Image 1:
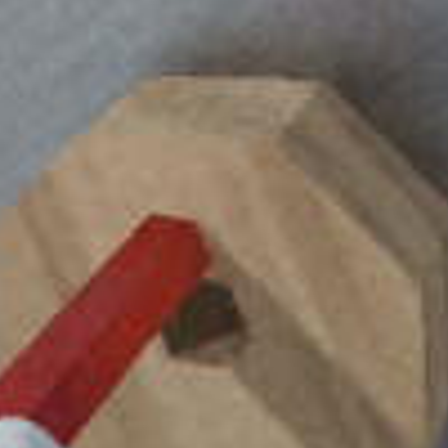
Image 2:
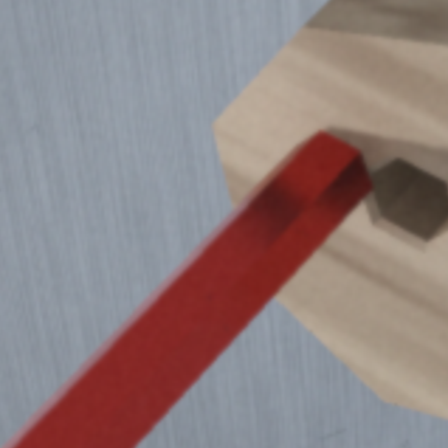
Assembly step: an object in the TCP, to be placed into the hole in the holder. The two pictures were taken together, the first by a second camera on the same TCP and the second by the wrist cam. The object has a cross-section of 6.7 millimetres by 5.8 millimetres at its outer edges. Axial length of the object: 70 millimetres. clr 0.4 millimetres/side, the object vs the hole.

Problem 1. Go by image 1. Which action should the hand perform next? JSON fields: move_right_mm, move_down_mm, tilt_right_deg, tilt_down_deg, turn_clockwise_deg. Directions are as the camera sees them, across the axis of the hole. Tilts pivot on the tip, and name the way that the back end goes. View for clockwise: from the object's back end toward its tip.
{"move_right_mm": 2.3, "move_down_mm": 5.6, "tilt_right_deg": 0, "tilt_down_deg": 0, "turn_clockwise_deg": 0}
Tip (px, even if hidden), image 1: [170, 252]
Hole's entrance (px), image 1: [198, 326]
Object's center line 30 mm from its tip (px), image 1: [54, 388]
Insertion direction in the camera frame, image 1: [0.36, -0.18, 0.92]
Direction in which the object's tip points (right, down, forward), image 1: [0.36, -0.18, 0.92]
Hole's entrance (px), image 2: [409, 204]
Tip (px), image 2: [336, 163]
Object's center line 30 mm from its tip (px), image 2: [101, 413]
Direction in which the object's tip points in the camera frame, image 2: [0.66, -0.56, 0.51]
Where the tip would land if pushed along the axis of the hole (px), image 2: [338, 162]
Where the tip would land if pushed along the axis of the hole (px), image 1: [170, 251]
